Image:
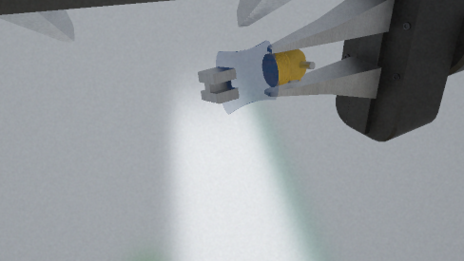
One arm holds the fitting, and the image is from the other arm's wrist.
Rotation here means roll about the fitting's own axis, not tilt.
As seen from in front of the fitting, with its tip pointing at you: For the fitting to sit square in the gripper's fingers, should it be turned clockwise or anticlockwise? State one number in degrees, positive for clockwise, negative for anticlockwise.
16
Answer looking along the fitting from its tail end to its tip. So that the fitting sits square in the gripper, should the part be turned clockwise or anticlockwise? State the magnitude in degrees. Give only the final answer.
16 degrees anticlockwise
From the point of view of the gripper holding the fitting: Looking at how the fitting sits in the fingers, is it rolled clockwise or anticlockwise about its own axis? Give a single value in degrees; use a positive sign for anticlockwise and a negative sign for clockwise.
-16
